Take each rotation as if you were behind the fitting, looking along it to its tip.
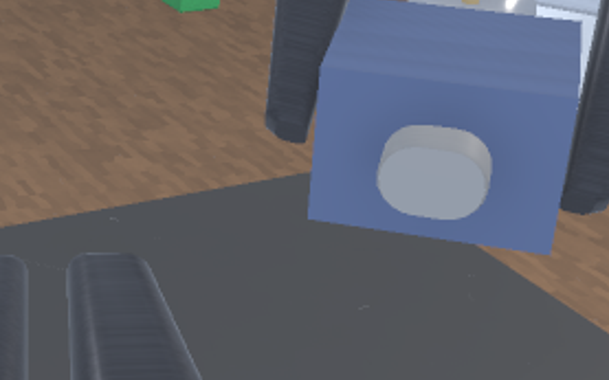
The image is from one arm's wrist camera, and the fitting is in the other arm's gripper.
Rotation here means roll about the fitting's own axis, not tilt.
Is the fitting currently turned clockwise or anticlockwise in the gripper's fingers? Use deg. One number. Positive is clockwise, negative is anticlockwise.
7.0
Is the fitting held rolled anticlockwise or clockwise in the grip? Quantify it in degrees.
Clockwise, 7.0°
